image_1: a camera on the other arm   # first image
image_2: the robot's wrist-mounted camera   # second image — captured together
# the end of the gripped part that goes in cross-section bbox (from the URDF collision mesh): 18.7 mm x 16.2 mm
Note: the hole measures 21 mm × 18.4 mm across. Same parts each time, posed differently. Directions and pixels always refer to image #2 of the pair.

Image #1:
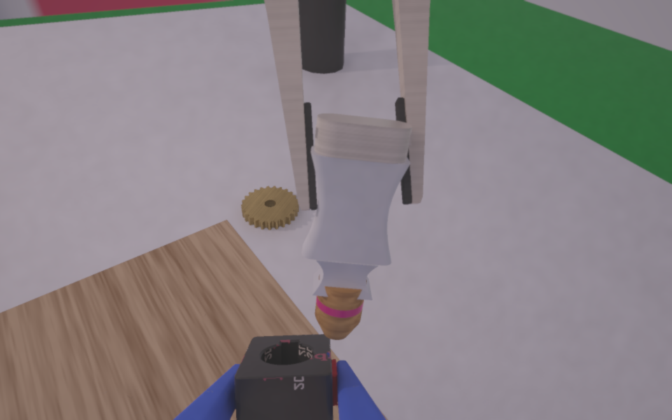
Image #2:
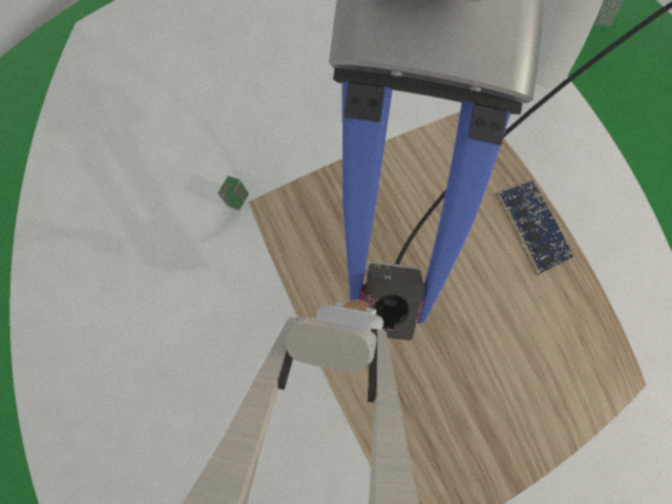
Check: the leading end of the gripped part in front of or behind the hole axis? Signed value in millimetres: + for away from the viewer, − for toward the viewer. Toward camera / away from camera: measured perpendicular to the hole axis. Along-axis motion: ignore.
-1.7
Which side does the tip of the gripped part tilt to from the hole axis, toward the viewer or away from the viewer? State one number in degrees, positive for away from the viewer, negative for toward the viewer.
+21
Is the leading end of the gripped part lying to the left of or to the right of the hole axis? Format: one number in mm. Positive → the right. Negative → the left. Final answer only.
-17.1
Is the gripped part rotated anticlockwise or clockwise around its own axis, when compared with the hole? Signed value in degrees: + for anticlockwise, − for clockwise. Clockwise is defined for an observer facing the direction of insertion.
0
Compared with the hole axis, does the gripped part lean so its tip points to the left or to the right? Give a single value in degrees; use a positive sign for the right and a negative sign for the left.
+5
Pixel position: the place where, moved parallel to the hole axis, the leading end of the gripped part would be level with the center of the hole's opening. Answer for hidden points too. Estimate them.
(359, 307)

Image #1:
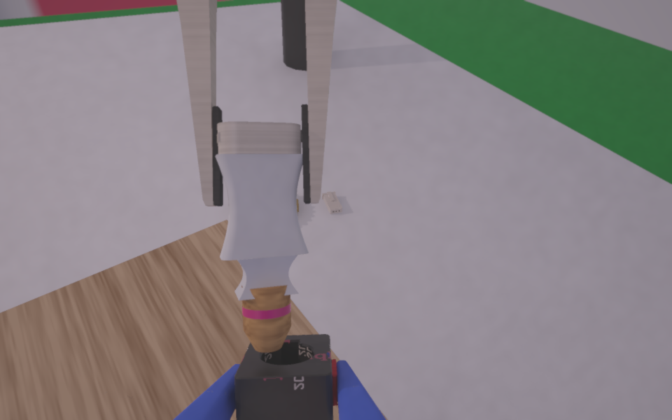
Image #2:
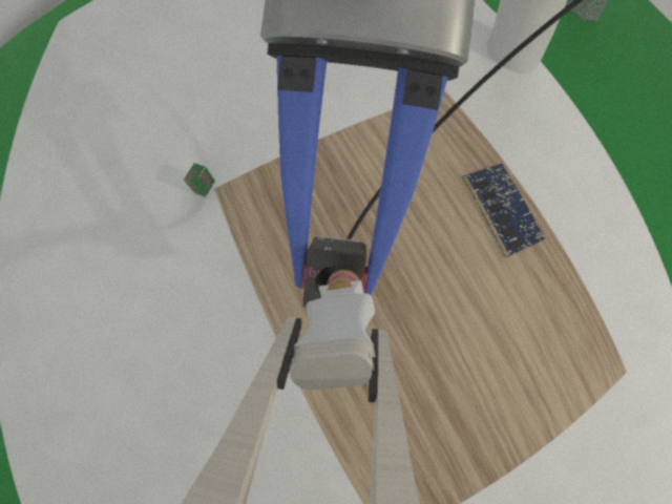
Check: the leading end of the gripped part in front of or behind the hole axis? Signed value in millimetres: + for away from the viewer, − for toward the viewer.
-5.6
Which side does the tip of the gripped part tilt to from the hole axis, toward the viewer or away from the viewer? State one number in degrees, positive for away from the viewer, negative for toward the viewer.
0
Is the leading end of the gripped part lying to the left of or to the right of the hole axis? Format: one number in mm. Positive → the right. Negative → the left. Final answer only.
+5.6
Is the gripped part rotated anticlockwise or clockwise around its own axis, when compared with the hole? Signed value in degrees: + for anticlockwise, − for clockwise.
+18
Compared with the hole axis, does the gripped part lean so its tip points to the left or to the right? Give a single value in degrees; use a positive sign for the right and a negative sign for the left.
0
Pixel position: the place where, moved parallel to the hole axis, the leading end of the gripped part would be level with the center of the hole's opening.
(345, 275)
